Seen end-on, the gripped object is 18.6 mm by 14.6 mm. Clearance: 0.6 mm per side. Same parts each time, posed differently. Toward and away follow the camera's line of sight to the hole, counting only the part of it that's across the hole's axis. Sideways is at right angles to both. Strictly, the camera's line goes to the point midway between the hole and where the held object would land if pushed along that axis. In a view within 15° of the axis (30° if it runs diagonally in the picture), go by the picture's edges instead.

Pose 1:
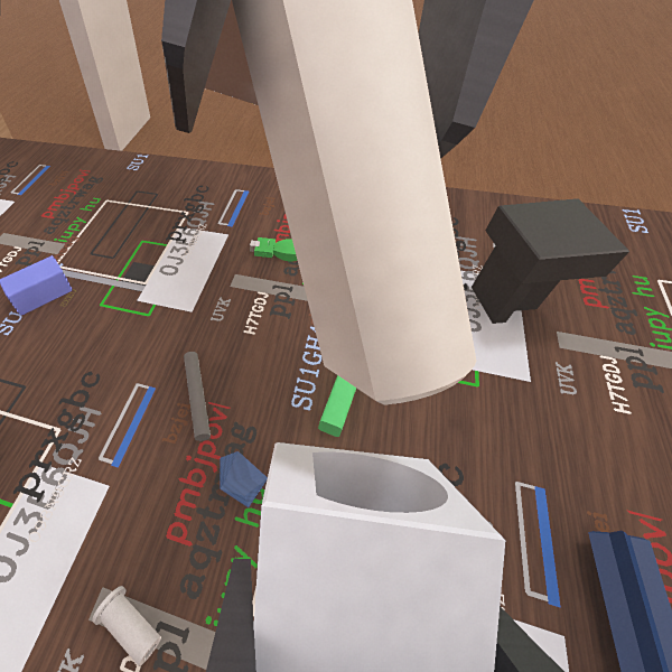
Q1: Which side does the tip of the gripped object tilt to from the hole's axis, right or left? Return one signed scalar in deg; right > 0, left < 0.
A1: 15
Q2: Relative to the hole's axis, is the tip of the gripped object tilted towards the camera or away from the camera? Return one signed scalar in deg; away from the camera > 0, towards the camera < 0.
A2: 16

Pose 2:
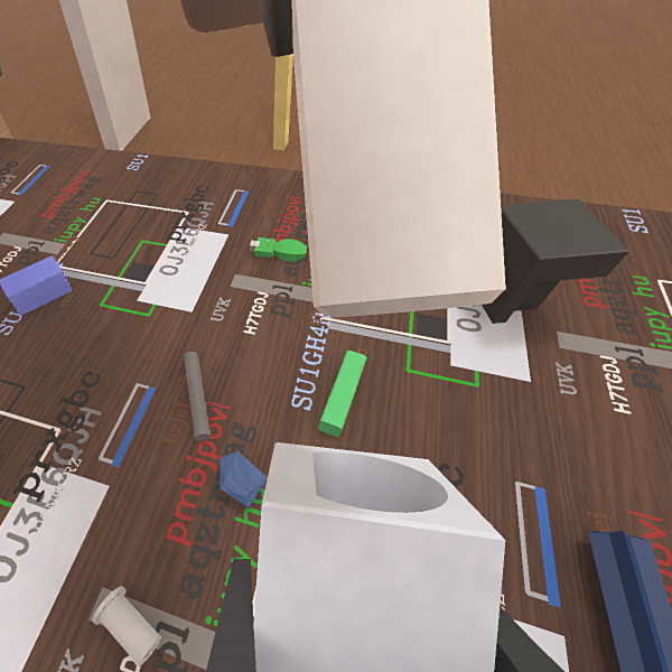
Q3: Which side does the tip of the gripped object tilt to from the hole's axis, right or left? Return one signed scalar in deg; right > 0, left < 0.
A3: 8
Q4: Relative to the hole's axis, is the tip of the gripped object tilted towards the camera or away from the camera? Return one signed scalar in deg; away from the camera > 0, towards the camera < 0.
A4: 4

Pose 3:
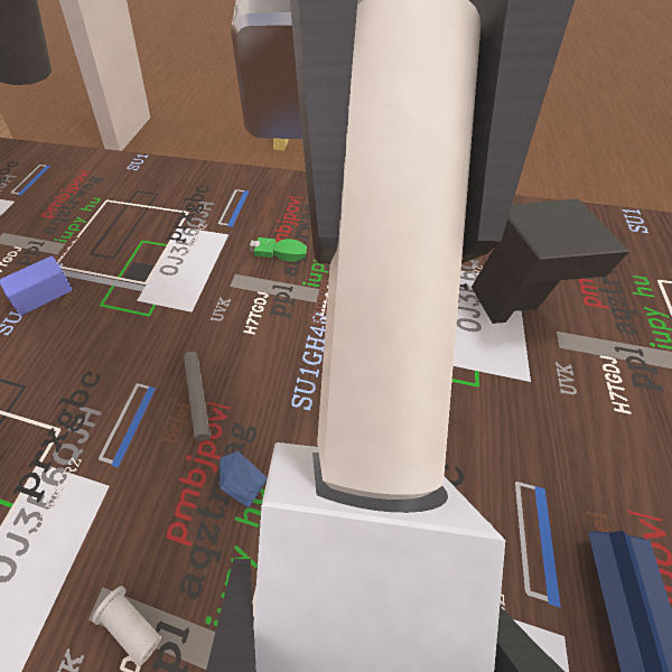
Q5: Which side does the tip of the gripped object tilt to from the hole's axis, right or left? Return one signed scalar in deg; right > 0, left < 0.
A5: 0
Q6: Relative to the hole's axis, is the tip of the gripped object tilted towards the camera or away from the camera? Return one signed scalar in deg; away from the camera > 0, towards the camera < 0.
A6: 0

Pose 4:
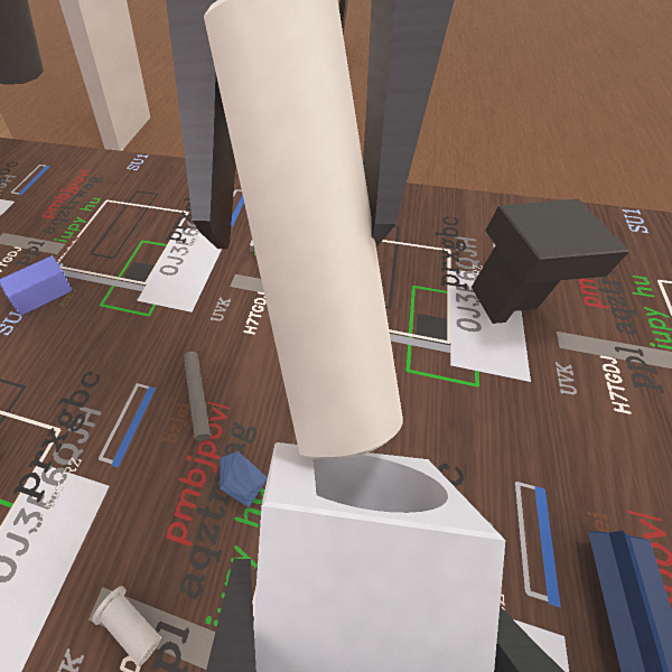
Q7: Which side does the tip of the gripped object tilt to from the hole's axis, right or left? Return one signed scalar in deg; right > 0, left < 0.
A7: 13
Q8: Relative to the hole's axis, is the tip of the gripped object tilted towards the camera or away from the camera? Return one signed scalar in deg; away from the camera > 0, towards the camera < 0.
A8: 16

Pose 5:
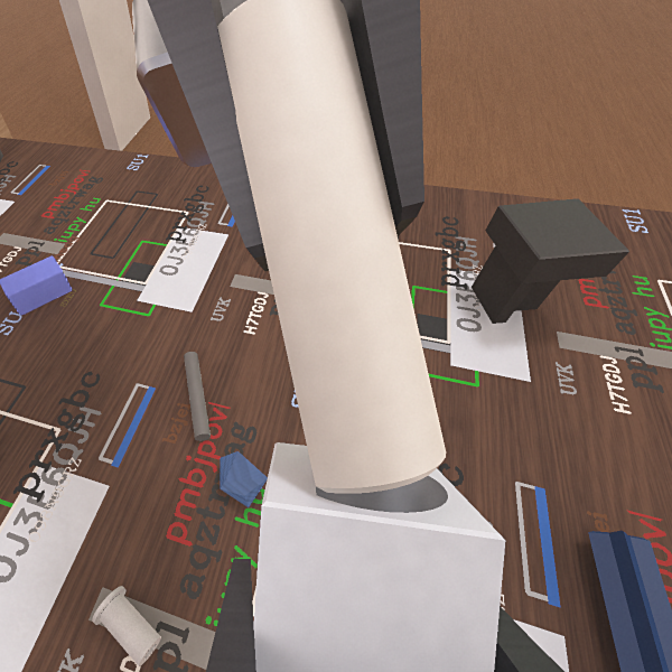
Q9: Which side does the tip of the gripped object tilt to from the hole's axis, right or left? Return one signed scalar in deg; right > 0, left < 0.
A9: 16

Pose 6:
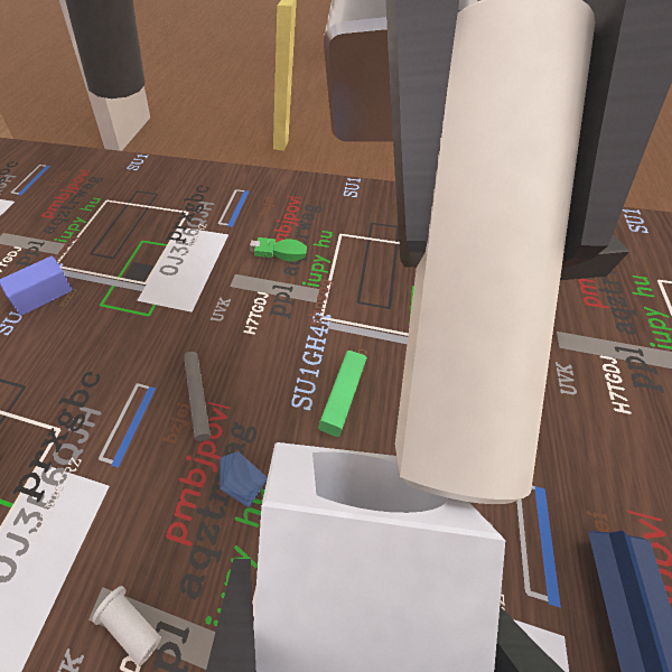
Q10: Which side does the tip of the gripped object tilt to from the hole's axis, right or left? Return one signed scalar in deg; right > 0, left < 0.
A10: -2

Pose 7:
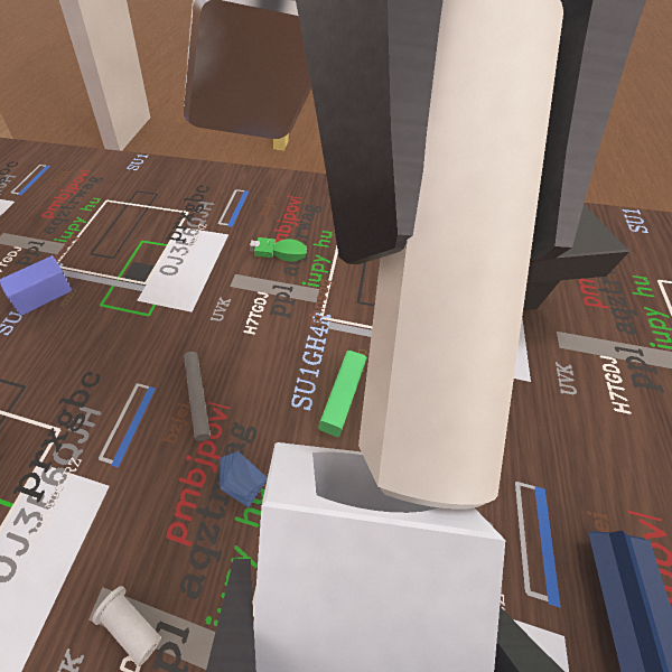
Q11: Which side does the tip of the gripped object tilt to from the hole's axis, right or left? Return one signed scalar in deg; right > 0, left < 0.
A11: -2
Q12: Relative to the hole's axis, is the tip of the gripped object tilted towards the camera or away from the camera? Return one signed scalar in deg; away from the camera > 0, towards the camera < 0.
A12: 0

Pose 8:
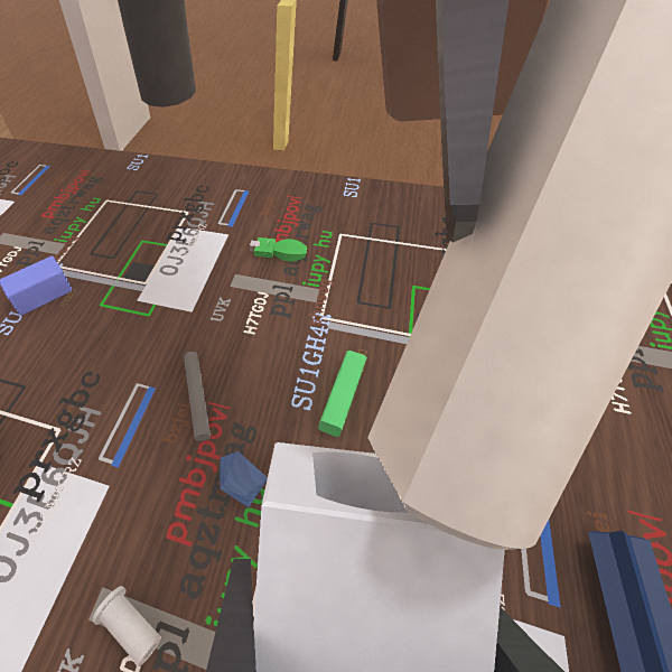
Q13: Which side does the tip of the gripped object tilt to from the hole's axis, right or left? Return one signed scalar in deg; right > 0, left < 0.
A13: -17
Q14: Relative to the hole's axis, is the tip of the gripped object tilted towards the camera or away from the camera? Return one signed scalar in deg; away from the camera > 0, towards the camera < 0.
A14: 1
